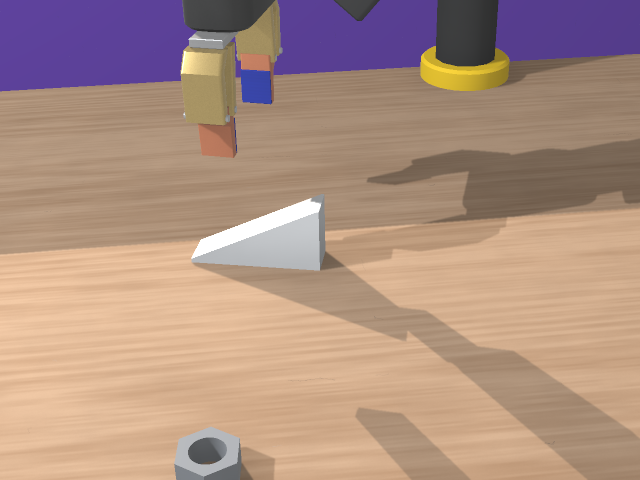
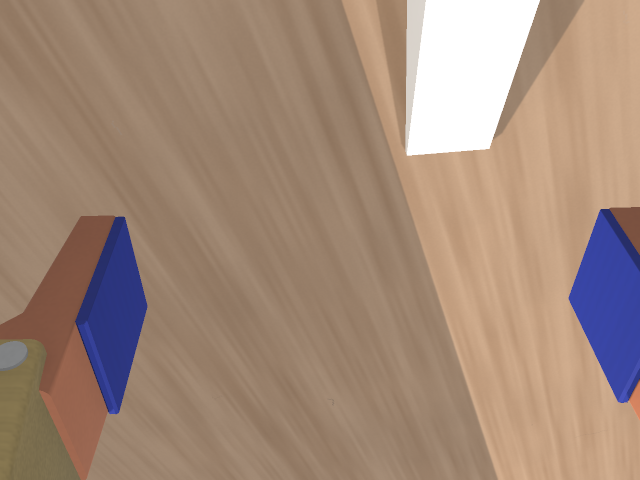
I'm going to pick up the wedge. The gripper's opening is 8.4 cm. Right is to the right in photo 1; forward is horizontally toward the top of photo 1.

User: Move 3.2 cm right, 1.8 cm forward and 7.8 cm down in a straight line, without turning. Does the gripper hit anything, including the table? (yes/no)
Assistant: yes
